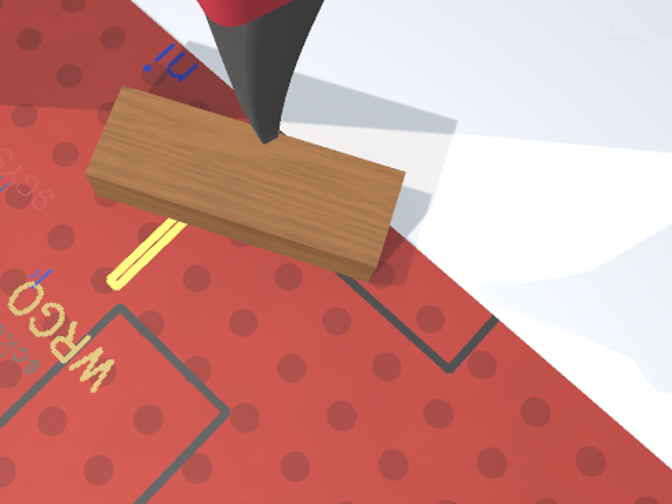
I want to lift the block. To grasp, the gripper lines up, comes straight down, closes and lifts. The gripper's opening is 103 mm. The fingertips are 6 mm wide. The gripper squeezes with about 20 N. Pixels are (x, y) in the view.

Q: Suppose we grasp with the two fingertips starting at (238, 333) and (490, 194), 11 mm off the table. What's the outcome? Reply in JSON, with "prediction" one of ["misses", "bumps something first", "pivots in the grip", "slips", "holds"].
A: {"prediction": "slips"}
